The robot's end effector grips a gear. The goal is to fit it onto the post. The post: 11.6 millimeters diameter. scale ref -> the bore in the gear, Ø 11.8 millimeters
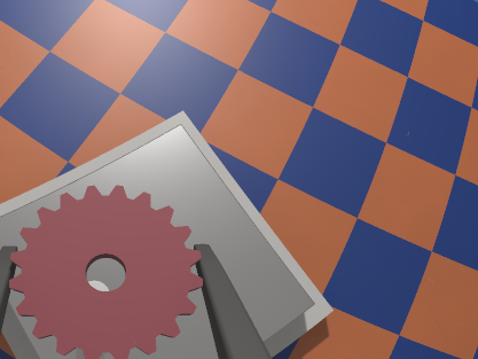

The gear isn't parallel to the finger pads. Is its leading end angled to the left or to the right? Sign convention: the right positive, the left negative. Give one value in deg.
0
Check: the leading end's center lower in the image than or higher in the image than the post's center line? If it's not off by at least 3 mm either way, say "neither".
neither
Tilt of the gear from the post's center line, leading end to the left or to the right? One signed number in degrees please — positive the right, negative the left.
0
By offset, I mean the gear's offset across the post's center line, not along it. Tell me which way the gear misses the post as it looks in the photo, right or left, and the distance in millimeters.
Right, 4 millimeters
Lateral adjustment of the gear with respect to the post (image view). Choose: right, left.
Left
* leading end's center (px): (105, 276)
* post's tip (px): (94, 294)
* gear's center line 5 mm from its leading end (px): (105, 273)
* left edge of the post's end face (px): (79, 294)
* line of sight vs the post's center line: 6°
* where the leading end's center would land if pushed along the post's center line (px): (106, 291)
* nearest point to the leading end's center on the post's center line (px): (91, 279)
